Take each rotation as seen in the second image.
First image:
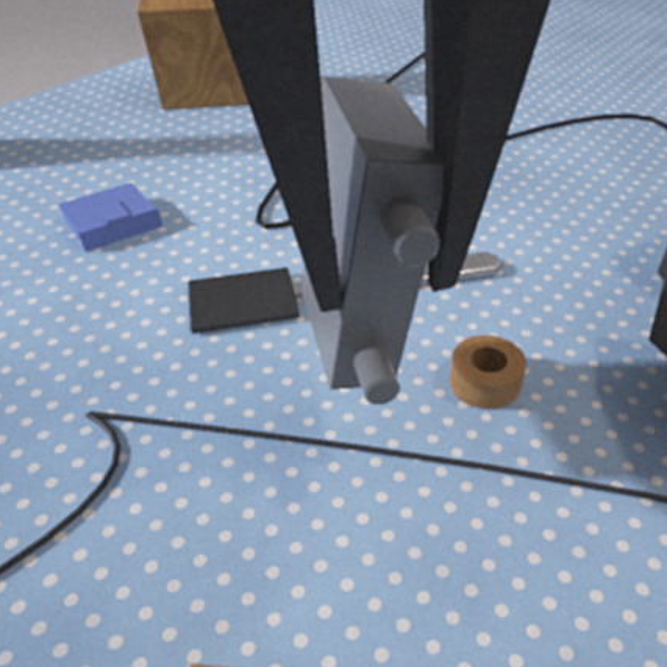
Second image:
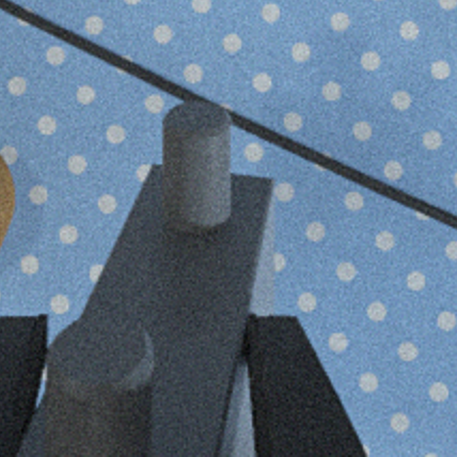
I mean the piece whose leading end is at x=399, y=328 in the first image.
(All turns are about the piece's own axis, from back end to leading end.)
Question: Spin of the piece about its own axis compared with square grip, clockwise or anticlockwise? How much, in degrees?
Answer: 12.4 degrees clockwise
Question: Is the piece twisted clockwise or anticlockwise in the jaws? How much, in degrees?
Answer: 12.4 degrees clockwise
